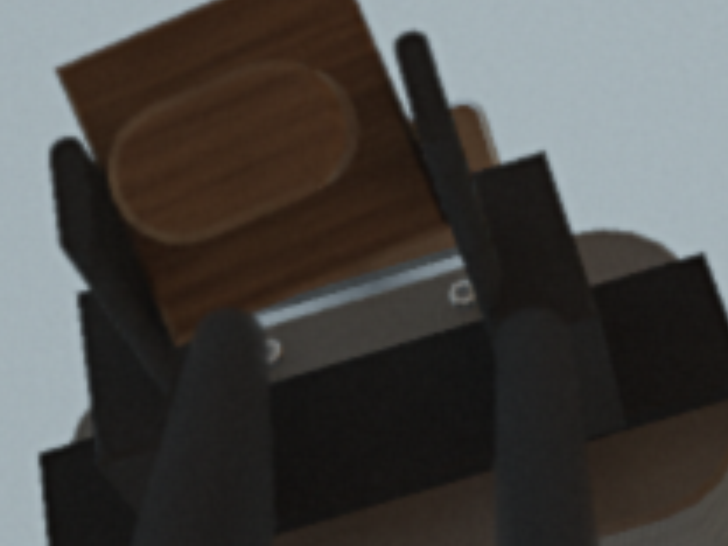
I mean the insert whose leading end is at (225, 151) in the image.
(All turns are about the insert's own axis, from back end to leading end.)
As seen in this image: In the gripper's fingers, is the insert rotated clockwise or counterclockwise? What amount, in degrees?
6° counterclockwise
